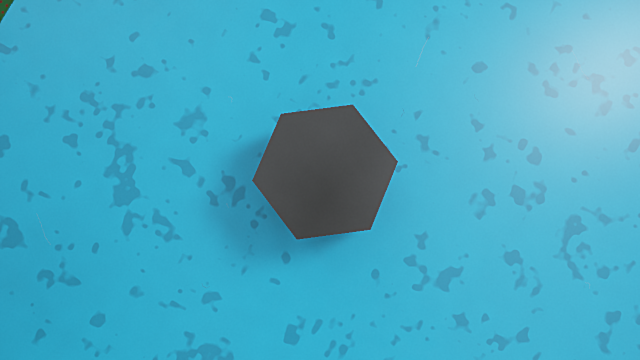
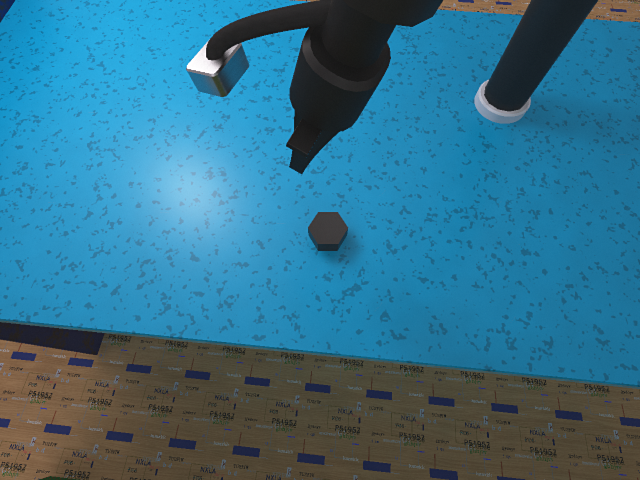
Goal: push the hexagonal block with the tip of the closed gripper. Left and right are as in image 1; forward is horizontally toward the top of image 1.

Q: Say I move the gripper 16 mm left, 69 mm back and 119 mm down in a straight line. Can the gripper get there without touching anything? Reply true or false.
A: true
